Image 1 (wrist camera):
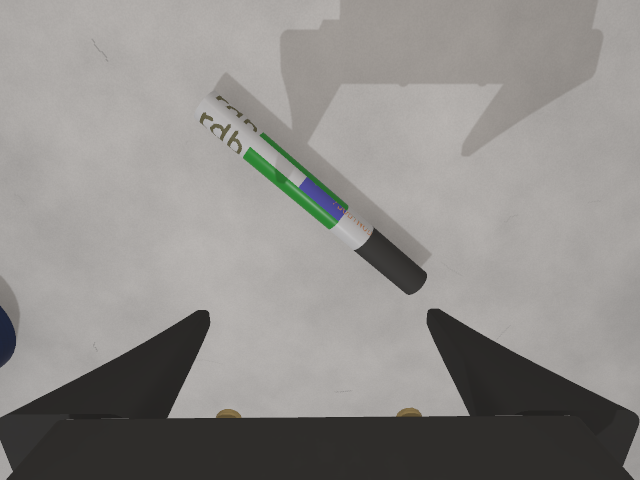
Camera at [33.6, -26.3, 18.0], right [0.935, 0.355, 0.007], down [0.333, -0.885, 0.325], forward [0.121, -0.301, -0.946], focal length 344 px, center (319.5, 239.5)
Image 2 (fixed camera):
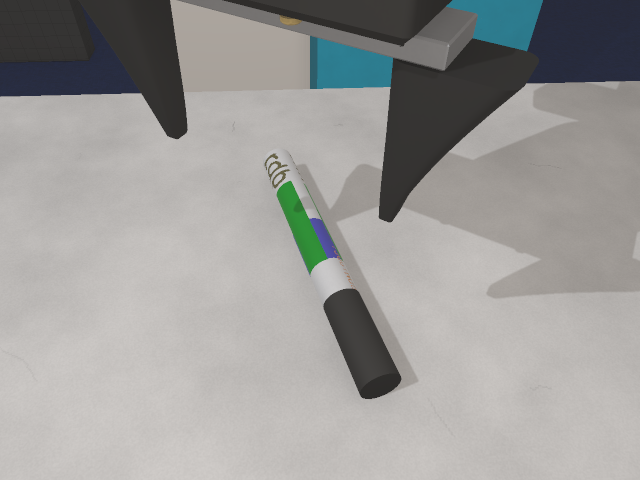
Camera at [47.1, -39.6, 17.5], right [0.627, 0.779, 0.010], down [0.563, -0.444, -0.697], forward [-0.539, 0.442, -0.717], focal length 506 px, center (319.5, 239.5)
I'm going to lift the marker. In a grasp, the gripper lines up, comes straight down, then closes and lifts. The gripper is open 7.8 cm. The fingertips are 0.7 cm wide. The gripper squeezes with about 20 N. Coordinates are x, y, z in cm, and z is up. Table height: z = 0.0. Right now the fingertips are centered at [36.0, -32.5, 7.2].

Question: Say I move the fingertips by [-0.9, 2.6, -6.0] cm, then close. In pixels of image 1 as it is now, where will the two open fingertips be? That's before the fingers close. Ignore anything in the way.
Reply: [240, 204] and [397, 203]

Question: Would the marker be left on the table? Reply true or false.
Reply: true
